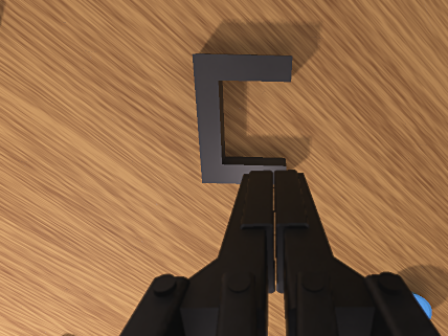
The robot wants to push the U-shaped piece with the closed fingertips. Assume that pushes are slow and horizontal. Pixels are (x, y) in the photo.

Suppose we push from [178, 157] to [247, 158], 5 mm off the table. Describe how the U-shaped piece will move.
It slides, and turns counterclockwise by about 35° (seen from above).

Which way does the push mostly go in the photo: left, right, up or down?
right
